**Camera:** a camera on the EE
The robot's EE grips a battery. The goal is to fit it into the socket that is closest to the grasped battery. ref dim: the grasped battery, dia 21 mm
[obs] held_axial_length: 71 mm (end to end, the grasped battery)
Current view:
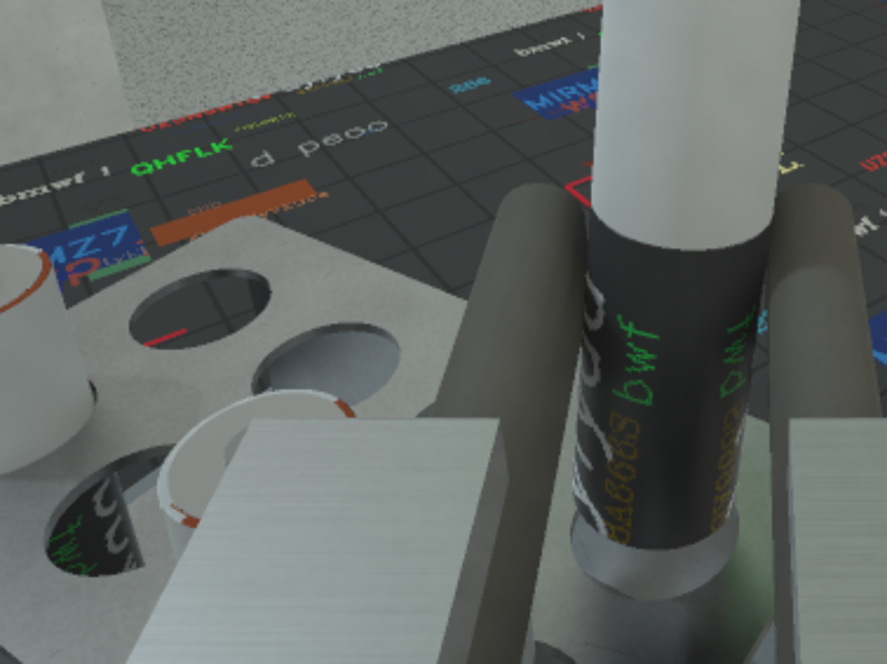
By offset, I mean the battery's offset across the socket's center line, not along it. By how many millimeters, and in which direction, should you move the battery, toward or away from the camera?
1.3 mm away from the camera
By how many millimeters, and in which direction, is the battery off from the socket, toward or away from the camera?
1.3 mm toward the camera
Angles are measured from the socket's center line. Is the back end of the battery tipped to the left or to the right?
right
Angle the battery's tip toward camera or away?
away
